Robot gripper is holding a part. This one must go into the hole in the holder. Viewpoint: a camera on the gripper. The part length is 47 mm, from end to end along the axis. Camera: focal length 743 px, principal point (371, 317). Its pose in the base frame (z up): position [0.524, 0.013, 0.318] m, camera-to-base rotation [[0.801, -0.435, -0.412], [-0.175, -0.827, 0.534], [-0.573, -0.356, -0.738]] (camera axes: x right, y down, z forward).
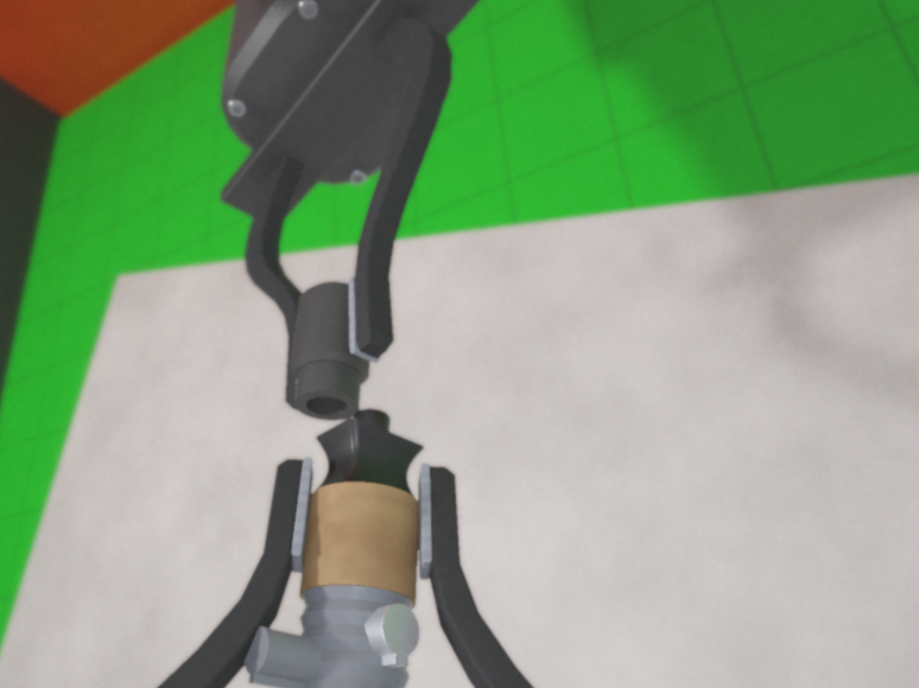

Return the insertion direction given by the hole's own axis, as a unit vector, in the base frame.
[0.17, 0.97, -0.14]
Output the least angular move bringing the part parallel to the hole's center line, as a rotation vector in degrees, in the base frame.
[1, 0, 1]
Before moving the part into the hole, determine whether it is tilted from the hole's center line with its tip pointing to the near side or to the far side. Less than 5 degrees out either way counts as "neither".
neither
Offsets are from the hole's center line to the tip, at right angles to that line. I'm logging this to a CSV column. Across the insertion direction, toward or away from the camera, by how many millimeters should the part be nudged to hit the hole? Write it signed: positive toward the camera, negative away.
-2
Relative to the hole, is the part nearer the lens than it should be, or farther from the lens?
Nearer
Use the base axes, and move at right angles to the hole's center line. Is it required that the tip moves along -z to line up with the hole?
No
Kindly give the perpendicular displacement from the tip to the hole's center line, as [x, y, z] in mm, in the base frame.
[-7.7, 1.9, 3.4]
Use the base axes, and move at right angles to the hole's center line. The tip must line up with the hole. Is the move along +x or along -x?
-x
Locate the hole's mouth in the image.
(326, 406)
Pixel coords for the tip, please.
(372, 416)
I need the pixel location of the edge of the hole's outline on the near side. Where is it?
(327, 396)
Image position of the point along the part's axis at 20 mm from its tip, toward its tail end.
(363, 525)
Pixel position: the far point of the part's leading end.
(371, 424)
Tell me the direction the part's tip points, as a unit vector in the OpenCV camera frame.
[0.07, -0.82, 0.57]
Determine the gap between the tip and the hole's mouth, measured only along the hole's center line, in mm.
2
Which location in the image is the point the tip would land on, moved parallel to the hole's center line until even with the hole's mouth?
(372, 404)
